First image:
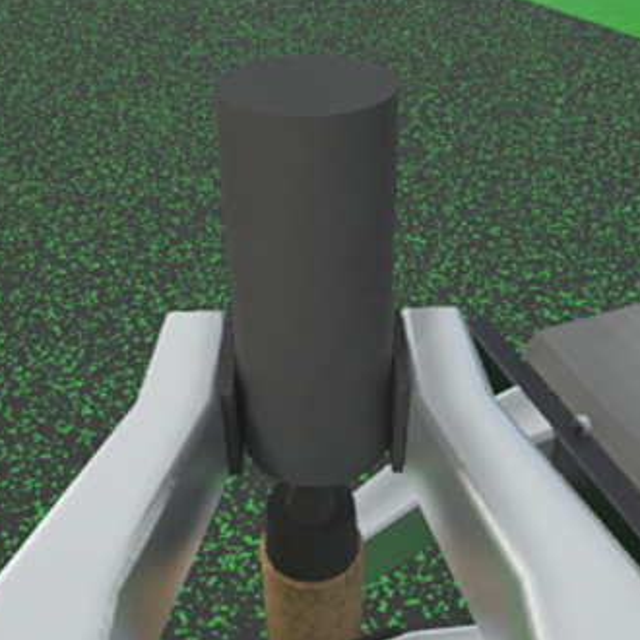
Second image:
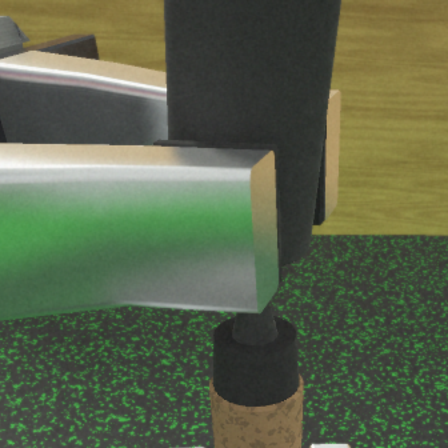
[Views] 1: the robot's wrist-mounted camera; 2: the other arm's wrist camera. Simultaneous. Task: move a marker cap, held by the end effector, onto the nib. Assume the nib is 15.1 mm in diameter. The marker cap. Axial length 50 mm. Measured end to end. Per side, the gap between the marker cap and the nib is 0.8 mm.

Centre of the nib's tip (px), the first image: (310, 477)
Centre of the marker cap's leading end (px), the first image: (317, 438)
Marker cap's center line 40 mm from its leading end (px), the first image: (308, 169)
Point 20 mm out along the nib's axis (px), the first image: (307, 376)
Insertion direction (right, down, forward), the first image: [0.01, 0.77, 0.64]
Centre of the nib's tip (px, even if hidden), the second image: (254, 298)
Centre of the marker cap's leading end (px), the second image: (241, 239)
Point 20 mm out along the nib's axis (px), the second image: (250, 160)
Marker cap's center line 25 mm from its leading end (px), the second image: (251, 28)
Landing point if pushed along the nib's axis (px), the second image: (243, 300)
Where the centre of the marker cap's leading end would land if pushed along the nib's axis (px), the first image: (318, 484)
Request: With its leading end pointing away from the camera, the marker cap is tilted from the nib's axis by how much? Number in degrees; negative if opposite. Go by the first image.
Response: -5
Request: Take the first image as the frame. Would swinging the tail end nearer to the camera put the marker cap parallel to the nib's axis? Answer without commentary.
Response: Yes
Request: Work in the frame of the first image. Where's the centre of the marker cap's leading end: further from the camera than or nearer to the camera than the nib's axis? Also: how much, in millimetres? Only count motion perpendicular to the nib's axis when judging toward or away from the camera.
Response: Nearer, 1.3 mm
